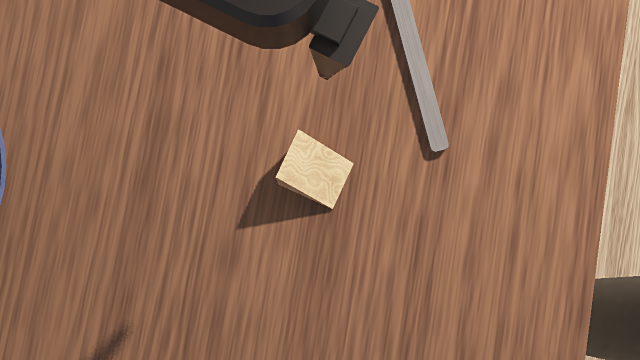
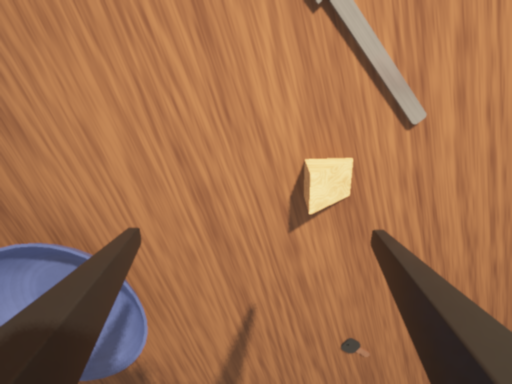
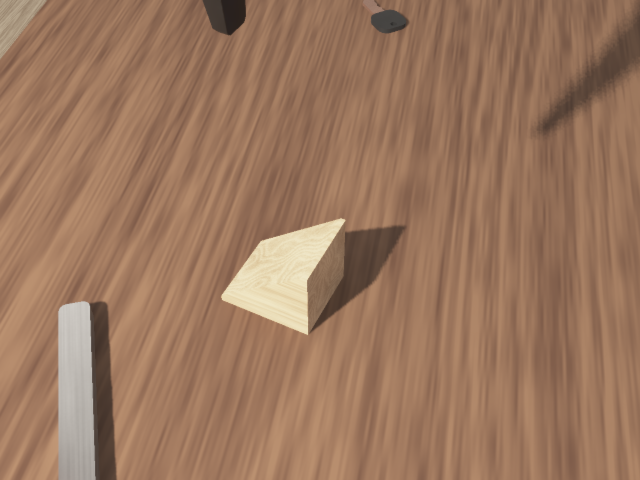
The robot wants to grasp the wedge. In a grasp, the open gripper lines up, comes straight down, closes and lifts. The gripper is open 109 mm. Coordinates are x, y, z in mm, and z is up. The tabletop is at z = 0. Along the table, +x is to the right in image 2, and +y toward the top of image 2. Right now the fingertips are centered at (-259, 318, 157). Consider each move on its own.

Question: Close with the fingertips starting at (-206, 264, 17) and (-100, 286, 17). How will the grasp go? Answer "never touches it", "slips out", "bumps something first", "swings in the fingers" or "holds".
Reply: bumps something first

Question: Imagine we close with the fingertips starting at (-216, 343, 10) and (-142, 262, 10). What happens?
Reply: It slips out as the fingers close.

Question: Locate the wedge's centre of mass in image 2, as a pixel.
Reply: (323, 182)

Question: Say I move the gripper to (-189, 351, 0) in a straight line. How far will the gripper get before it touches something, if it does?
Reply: About 168 mm
